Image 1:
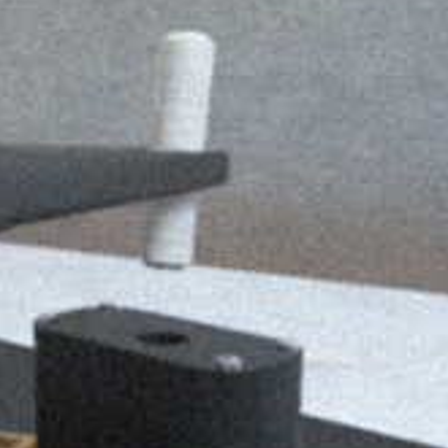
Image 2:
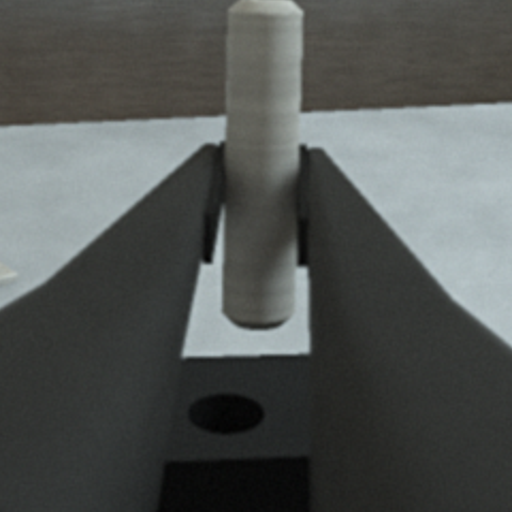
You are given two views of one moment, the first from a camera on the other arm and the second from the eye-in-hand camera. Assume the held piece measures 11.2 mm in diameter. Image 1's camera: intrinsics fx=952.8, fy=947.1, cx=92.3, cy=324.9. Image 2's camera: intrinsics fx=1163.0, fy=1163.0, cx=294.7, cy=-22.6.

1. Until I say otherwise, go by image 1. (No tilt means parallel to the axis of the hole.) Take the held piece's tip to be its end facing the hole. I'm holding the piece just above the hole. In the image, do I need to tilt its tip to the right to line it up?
Yes
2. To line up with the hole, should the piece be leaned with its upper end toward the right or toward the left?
Its upper end should be leaned toward the left.
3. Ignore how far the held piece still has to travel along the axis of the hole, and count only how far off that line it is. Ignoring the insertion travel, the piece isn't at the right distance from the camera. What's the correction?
Move it farther from the camera.
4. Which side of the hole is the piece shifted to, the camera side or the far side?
The camera side, 5.8 mm.
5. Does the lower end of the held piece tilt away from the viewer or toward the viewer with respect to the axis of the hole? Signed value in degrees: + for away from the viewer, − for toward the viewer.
-5
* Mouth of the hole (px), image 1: [162, 338]
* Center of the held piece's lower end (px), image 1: [163, 268]
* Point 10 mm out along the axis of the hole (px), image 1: [162, 295]
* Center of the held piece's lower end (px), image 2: [257, 322]
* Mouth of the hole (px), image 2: [226, 413]
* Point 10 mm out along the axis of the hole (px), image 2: [228, 353]
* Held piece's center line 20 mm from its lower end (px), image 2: [261, 191]
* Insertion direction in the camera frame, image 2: [-0.04, 0.99, 0.16]
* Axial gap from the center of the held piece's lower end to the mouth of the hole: 17.1 mm
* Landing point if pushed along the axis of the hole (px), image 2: [254, 426]
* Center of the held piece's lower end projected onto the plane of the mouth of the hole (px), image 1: [162, 344]
